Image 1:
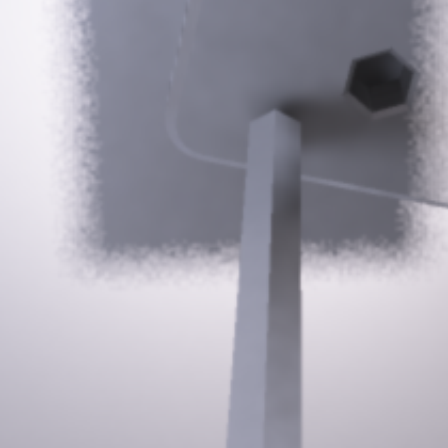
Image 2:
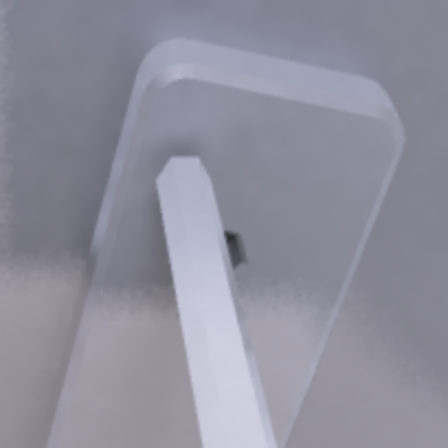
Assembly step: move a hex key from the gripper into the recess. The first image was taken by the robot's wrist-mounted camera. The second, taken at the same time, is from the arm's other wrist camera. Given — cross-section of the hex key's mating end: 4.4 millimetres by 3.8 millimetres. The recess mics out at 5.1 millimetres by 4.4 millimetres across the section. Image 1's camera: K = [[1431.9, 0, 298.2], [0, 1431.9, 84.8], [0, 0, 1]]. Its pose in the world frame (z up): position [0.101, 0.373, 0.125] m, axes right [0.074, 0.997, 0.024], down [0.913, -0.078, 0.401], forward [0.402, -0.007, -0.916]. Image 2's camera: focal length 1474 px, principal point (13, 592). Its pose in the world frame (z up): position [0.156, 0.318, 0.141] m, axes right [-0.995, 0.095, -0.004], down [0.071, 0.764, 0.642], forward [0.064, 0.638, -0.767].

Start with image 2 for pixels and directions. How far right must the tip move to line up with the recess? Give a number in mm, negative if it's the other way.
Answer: 1
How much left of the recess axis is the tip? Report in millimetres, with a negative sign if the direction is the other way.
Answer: 1
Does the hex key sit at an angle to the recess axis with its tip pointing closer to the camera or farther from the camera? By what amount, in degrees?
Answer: 1° farther
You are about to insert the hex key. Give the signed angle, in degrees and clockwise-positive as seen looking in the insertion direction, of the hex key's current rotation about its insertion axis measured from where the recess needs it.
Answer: -13°
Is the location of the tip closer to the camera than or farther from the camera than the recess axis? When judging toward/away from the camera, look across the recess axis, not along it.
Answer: closer
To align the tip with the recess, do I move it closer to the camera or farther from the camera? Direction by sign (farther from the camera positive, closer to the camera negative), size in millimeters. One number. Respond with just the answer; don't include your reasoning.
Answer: 9
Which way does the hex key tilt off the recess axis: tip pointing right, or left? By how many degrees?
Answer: 0°
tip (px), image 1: (275, 134)
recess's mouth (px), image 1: (381, 84)
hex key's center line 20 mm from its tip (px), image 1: (270, 274)
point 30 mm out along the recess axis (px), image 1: (422, 299)
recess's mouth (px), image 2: (214, 258)
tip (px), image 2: (183, 178)
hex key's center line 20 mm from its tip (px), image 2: (207, 293)
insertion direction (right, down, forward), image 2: [0.00, -0.64, 0.77]
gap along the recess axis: 2 mm
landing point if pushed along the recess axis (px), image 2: (181, 169)
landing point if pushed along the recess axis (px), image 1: (275, 124)
